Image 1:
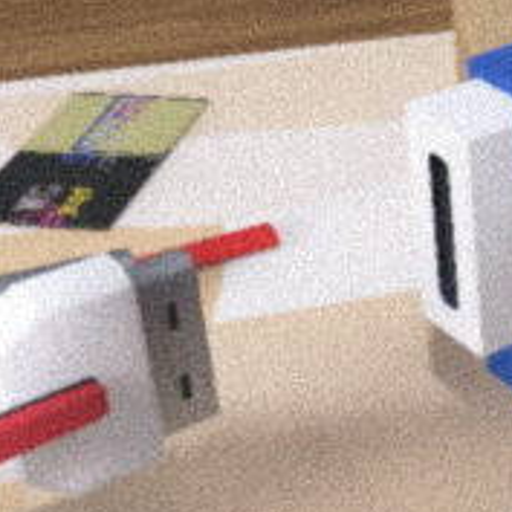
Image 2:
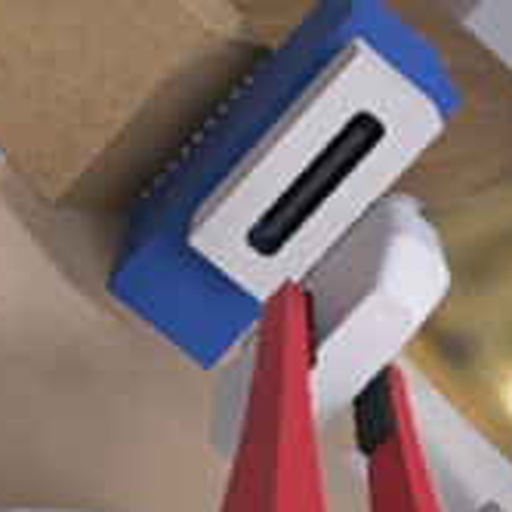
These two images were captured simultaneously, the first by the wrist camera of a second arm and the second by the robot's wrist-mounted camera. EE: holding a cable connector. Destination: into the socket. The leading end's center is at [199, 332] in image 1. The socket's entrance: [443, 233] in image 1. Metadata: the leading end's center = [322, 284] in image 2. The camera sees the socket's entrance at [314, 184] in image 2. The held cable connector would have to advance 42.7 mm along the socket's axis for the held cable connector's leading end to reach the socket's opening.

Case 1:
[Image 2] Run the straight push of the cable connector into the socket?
Yes. It's lined up and straight, so slide it straight in.
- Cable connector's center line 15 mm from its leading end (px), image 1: [101, 372]
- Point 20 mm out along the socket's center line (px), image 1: [335, 276]
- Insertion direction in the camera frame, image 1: [0.75, -0.34, 0.58]
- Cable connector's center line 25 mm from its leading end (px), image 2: [327, 366]
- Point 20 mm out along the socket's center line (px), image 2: [317, 226]
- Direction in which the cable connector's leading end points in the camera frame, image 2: [-0.01, -0.25, 0.97]
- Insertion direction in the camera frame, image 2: [-0.01, -0.25, 0.97]
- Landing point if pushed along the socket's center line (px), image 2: [316, 185]
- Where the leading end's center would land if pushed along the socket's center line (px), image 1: [444, 233]
